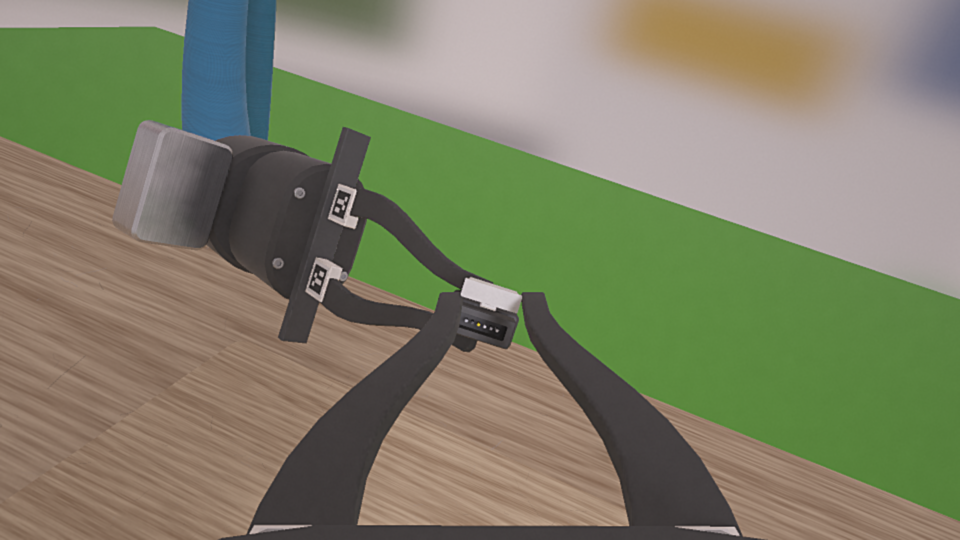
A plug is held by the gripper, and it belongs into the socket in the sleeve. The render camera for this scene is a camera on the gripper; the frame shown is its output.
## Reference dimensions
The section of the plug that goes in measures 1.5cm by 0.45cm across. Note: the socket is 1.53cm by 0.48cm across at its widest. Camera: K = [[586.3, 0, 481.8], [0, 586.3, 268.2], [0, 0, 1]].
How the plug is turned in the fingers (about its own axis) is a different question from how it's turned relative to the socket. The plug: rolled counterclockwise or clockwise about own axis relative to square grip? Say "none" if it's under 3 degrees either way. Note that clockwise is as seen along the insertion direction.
Clockwise
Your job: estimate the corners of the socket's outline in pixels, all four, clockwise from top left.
(460, 311), (508, 326), (503, 341), (455, 326)
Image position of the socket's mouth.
(481, 326)
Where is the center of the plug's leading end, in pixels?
(491, 291)
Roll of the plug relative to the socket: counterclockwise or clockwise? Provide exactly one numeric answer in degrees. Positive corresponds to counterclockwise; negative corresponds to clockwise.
+0.8
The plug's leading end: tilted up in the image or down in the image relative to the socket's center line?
Down
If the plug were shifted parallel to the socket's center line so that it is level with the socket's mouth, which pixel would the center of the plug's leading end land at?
(491, 291)
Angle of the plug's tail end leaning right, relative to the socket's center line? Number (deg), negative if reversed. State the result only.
-2.5
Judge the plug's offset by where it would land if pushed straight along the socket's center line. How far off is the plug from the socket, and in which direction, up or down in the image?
10.9 mm up
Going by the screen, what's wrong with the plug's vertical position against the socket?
It's high
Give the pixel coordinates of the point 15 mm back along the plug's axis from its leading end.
(491, 295)
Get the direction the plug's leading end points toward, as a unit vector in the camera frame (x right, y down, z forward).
[0.02, -0.04, 1.00]
